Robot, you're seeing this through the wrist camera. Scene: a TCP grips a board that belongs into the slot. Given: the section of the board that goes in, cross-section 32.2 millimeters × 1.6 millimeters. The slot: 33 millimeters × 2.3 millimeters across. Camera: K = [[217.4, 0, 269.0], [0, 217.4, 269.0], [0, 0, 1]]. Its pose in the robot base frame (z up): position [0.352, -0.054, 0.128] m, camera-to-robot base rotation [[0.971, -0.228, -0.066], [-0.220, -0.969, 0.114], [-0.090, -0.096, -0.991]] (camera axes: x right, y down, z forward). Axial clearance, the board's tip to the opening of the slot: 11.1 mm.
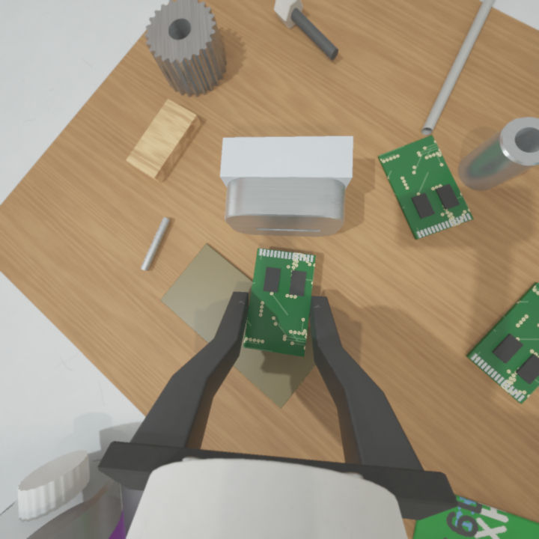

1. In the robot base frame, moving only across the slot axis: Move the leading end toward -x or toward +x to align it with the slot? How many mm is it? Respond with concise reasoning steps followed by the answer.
Move to the right ≈ 0.0 mm, along [0.96, -0.27, -0.02]
Move further from the camera ≈ -4.6 mm, along [-0.02, 0.01, -1.00]
x: 0.0 × 0.96 + -4.6 × -0.02 = 0.1 mm
Answer: 0.1 mm +x
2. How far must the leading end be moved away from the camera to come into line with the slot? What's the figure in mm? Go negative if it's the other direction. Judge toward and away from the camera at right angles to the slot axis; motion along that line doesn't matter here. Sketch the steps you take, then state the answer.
Leading end at [286, 251], slot at [287, 229]
Gap along the axis ≈ 11.1 mm
Pushed straight in, it lands at [287, 232]
Its miss has a component of 2.3 px further from the camera
Scale that way ≈ 0.5 px/mm
Offset = 2.3 / 0.5 = 4.6 mm
Answer: -4.6
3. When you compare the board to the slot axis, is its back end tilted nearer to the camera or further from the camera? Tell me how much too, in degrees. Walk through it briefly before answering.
If it were straight, the board would be seen about 80° from end-on
It's seen about 78° from end-on
Its back end leans 80 - 78 = 2° nearer to the camera, so its leading end points further from the camera
Answer: 2° nearer
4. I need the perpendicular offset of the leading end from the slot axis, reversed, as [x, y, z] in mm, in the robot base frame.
[0.1, 0.0, 4.5]
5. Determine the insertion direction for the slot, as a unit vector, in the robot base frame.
[0.27, 0.96, 0.00]
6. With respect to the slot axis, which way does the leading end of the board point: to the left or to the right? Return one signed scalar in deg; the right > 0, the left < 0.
5
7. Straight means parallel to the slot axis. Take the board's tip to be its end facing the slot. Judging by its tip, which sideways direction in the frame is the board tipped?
Right
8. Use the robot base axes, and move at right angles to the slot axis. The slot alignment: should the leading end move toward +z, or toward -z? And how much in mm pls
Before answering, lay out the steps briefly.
Move to the right ≈ 0.0 mm, along [0.96, -0.27, -0.02]
Move further from the camera ≈ -4.6 mm, along [-0.02, 0.01, -1.00]
z: 0.0 × -0.02 + -4.6 × -1.0 = 4.6 mm
Answer: 4.6 mm +z
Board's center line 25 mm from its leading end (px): [280, 296]
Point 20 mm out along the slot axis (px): [285, 266]
